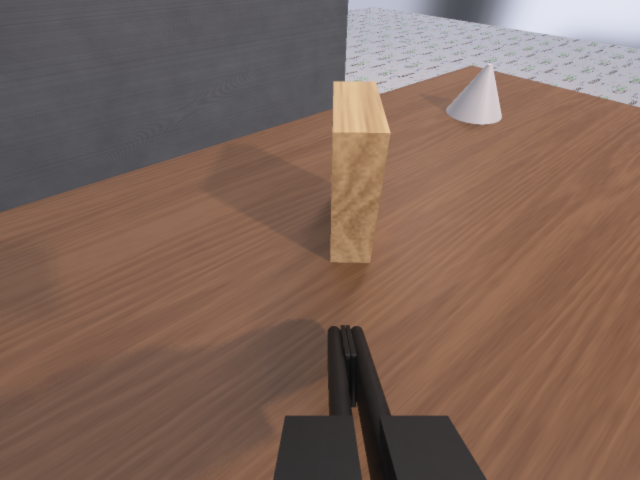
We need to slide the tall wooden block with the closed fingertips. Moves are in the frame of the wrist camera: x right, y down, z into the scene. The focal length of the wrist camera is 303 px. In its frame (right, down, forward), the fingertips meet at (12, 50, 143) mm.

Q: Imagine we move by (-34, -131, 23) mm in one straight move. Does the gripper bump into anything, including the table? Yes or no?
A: No

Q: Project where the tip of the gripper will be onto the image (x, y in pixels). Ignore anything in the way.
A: (280, 92)
